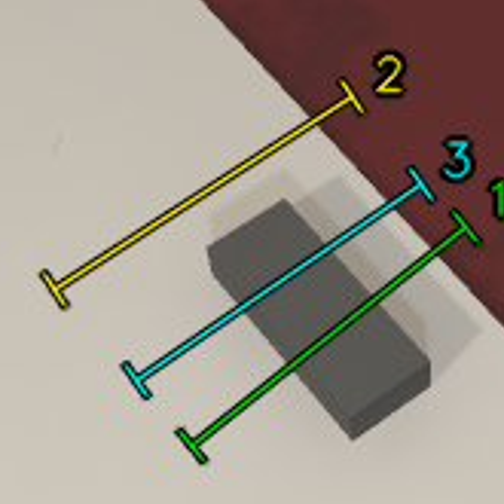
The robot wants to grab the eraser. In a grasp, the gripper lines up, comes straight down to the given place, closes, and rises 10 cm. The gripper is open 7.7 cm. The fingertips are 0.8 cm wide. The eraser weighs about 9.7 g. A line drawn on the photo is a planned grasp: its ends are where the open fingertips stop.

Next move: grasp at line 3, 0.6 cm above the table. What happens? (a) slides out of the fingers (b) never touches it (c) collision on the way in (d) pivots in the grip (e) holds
e
